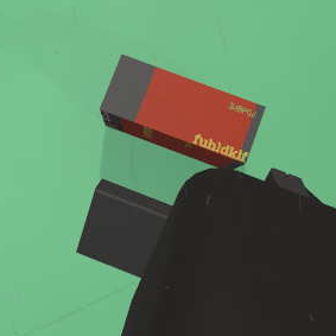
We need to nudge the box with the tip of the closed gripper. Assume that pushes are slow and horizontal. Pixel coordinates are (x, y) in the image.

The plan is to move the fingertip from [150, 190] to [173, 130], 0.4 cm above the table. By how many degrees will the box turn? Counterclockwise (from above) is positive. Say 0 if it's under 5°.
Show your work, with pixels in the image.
In the image, it goes mostly up.
The center of mass is at [178, 117]. Projected to the push's height, it's at [176, 122].
The push's line passes through the center of mass.
Pushing up, through the center of mass, slides it with almost no turn.
Answer: 0
